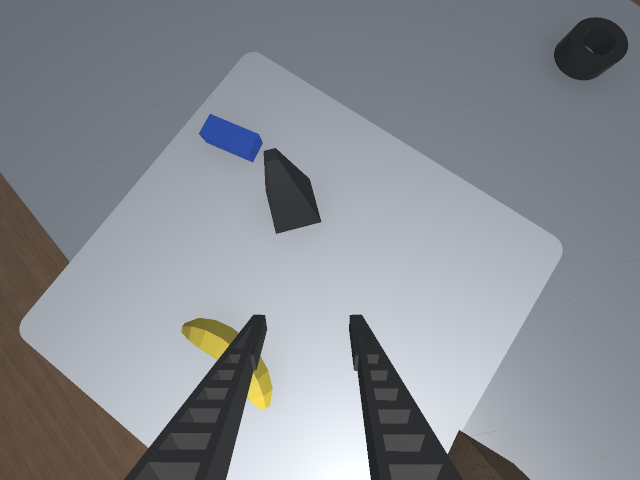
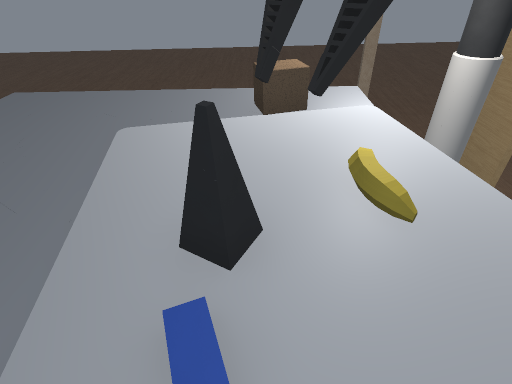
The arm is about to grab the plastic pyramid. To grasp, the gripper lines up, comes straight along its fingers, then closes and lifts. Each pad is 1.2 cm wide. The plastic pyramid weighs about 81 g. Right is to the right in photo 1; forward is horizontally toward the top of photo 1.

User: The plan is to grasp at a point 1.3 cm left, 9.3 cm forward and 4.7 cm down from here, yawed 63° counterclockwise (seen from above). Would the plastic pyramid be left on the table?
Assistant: Yes
